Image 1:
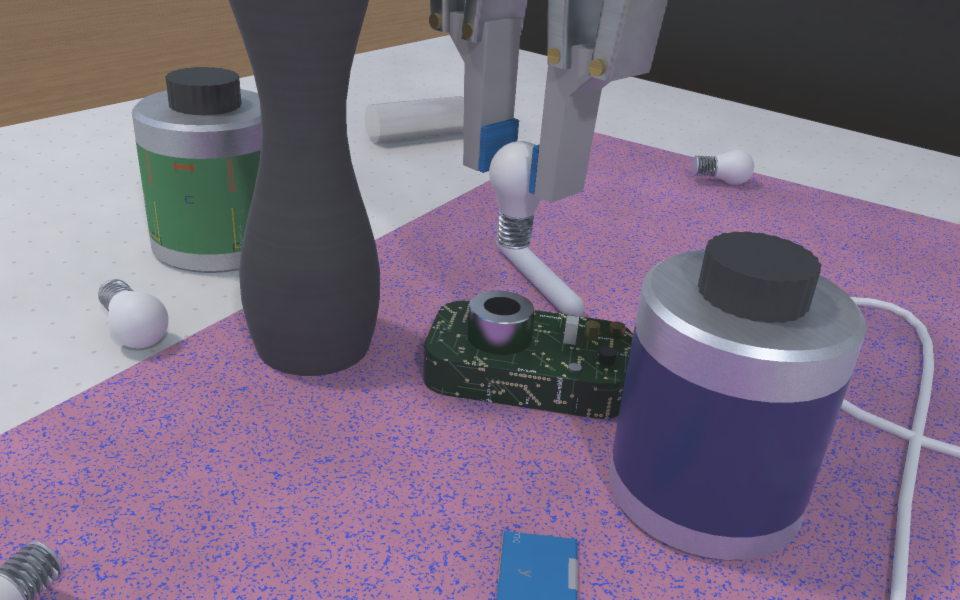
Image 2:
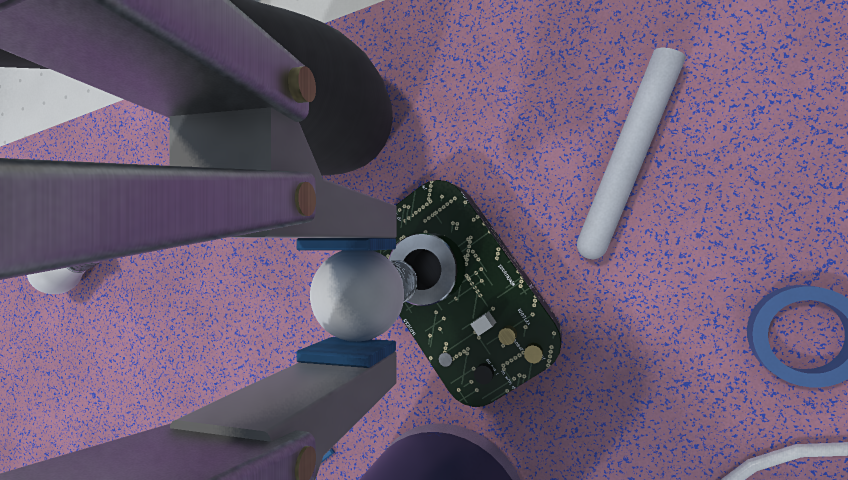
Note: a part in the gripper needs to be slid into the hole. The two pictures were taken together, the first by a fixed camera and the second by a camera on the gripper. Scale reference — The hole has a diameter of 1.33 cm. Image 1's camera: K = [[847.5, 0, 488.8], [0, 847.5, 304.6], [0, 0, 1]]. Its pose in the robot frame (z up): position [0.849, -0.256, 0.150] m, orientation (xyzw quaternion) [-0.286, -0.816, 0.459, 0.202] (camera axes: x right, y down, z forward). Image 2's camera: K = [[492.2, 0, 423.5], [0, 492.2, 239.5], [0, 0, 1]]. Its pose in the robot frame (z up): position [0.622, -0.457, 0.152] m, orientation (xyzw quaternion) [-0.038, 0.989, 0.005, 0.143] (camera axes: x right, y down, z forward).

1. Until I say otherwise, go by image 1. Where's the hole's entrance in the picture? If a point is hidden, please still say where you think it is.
(502, 306)

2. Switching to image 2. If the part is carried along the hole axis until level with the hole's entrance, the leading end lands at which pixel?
(424, 275)

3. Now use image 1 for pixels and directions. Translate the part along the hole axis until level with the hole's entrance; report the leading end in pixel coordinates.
(507, 307)

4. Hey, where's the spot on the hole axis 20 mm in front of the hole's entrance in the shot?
(506, 255)

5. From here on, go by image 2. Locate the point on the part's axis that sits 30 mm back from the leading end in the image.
(347, 297)

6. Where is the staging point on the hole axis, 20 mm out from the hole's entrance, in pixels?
(400, 273)

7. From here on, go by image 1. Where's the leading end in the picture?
(513, 241)

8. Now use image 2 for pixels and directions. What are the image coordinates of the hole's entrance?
(421, 269)

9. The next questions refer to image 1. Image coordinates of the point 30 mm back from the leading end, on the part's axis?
(522, 159)

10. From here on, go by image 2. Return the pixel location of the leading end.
(397, 281)
